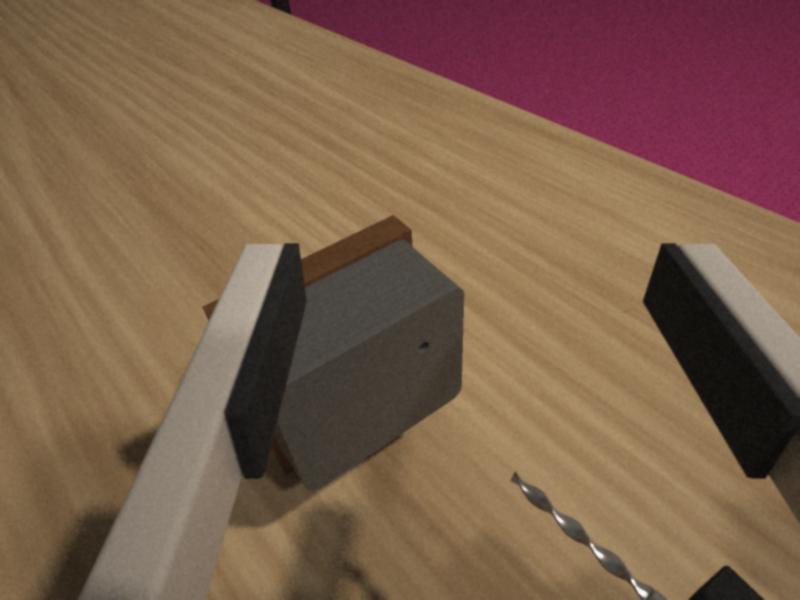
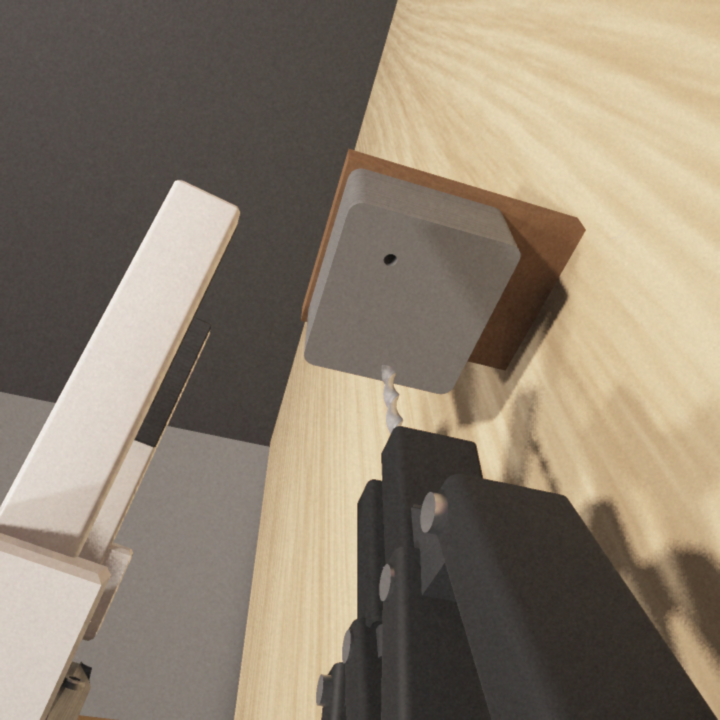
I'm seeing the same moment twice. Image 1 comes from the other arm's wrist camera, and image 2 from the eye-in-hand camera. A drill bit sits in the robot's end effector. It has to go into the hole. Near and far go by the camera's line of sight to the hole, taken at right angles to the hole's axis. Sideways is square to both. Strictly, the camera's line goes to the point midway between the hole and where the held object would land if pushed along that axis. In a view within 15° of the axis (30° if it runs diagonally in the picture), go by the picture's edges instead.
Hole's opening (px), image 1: [423, 347]
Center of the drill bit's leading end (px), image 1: [513, 476]
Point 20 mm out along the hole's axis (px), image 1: [474, 399]
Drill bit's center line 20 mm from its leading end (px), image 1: [595, 548]
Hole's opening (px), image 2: [390, 260]
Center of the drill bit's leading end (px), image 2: [388, 368]
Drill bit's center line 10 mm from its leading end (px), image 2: [391, 394]
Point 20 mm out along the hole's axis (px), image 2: [394, 299]
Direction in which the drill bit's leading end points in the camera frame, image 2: [-0.03, -0.52, 0.85]
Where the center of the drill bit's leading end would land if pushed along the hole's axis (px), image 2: [381, 279]
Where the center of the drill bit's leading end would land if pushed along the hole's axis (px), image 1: [403, 358]
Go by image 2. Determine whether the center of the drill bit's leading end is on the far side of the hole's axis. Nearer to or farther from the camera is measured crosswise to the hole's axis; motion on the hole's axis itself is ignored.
Yes
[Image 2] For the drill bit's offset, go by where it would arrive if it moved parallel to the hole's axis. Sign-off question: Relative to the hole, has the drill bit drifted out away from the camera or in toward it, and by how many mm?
Out away from the camera, 5.5 mm
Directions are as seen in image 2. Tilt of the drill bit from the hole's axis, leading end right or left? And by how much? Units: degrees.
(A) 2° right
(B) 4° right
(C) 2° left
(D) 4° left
C
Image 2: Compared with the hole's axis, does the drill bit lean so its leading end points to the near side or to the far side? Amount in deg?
6° to the far side
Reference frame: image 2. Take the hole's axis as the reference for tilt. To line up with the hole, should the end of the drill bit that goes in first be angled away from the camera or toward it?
toward
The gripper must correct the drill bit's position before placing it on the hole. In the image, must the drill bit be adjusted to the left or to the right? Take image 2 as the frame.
To the right
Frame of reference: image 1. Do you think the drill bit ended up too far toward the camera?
Yes
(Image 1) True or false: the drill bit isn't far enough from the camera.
True
